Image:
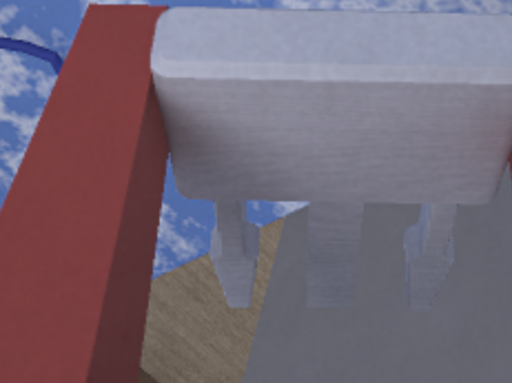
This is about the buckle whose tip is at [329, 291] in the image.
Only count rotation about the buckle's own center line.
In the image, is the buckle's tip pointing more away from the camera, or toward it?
Away
